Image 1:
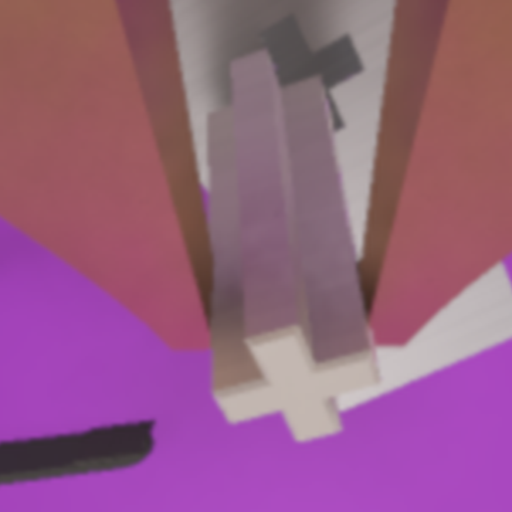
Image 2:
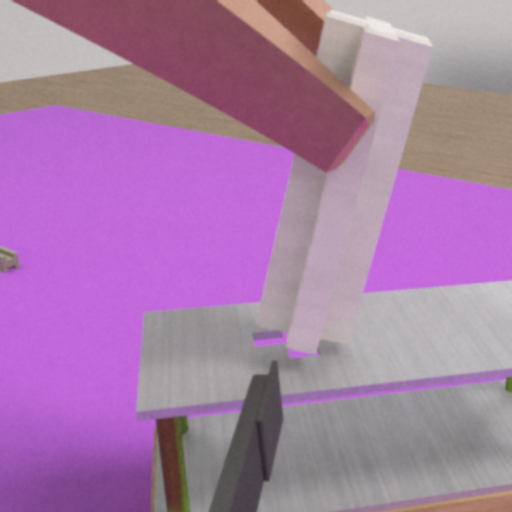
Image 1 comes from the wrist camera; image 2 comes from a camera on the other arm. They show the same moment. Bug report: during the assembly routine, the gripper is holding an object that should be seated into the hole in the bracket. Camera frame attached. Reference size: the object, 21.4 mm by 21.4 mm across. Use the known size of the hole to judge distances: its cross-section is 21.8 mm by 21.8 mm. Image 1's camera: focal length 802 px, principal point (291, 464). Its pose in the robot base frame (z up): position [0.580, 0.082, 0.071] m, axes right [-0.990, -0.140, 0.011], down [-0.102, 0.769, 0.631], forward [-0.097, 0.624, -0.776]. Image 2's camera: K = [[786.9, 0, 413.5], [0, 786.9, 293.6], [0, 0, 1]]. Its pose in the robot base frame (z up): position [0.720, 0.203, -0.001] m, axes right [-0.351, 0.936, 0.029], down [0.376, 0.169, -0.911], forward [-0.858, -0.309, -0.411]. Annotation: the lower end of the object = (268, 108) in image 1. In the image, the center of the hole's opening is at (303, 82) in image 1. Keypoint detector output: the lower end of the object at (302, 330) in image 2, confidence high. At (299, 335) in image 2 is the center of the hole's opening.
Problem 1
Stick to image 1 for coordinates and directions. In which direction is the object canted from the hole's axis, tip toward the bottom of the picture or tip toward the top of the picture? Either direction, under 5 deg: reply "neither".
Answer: up
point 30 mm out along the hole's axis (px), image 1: (308, 132)
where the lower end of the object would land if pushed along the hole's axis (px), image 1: (268, 101)
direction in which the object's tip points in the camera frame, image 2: [-0.28, 0.88, 0.39]
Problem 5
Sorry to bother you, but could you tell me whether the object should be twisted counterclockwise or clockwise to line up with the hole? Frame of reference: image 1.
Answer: Counterclockwise
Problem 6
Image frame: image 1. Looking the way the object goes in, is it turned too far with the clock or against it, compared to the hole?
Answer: With it
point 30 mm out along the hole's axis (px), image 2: (295, 217)
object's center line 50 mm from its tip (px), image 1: (287, 291)
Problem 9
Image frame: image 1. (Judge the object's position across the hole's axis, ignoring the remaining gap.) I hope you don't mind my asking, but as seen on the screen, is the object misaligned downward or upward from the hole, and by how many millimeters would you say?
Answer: Downward, 3.3 mm
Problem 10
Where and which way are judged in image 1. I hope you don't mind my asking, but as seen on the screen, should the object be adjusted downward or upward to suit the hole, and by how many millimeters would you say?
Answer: Upward, 3.3 mm
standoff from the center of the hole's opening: 4.8 mm
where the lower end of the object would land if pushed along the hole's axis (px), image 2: (302, 349)
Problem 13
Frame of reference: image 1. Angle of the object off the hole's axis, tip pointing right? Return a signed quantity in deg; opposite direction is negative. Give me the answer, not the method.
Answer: -4
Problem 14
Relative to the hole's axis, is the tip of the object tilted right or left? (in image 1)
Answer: left
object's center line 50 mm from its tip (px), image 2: (355, 122)
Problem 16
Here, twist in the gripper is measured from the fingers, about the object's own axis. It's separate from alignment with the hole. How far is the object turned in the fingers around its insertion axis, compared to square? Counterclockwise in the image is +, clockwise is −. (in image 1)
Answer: 17°
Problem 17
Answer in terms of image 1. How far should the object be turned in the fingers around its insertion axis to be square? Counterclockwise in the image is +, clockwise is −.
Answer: -17°
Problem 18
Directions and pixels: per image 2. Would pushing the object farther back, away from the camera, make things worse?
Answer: No
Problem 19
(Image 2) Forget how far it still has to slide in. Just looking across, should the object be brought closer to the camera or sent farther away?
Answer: farther away
